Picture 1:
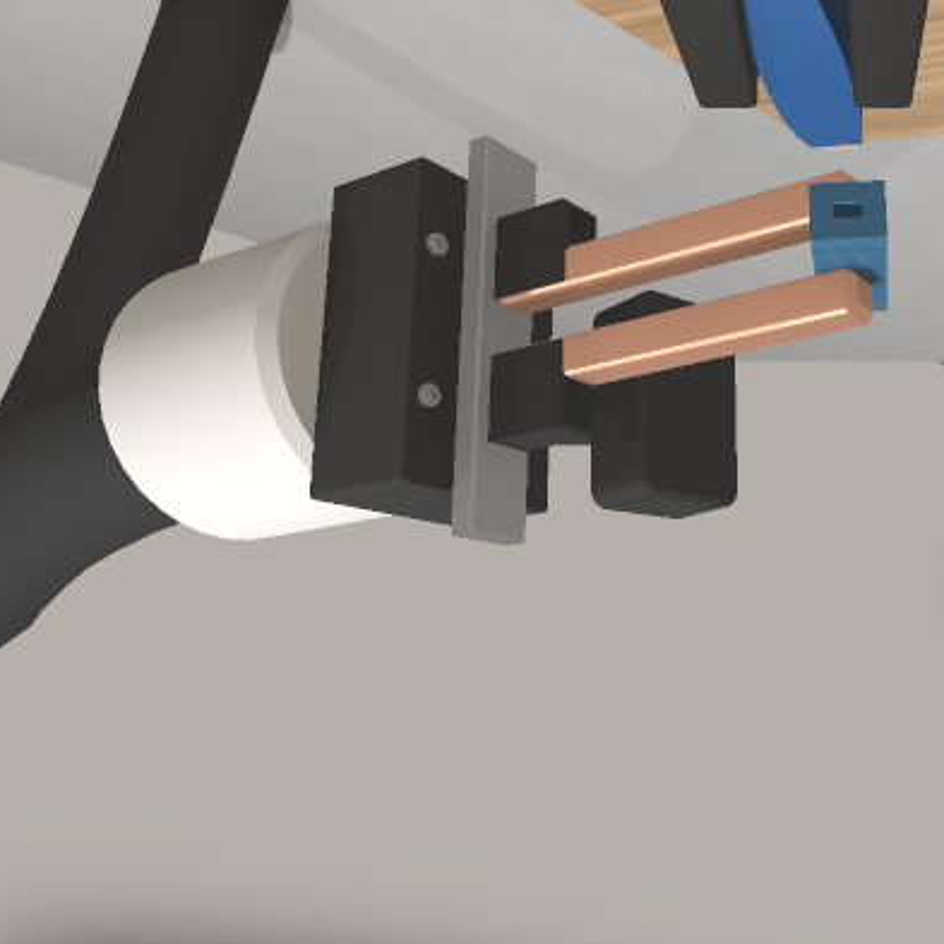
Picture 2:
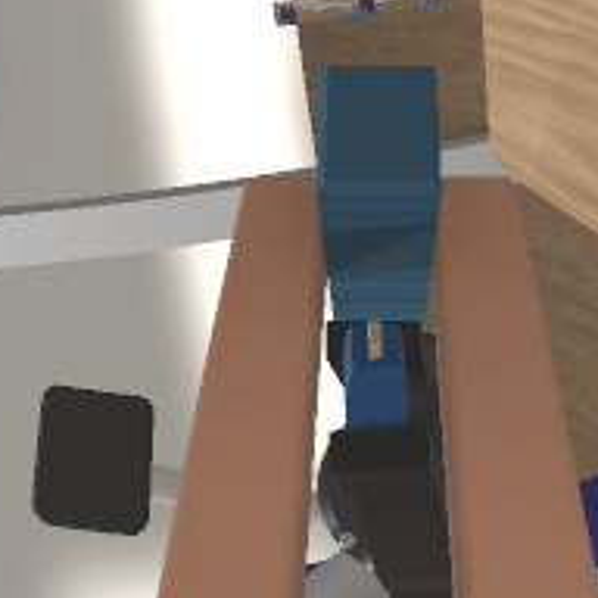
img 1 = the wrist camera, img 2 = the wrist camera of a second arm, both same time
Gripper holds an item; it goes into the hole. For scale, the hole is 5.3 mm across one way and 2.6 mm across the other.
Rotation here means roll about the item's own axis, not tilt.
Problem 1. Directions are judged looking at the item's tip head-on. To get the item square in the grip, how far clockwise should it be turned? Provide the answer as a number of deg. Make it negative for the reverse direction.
0
